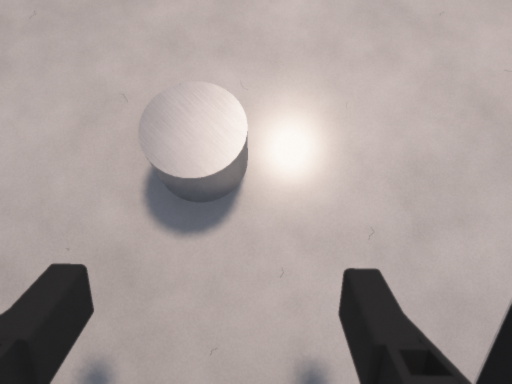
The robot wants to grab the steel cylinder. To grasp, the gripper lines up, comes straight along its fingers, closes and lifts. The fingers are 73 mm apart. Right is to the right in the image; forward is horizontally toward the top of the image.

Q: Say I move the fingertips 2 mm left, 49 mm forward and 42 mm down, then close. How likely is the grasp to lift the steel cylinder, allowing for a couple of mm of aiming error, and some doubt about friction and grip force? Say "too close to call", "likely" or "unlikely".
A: too close to call

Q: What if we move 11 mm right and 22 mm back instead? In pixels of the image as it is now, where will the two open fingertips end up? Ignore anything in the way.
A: (118, 373) and (385, 376)
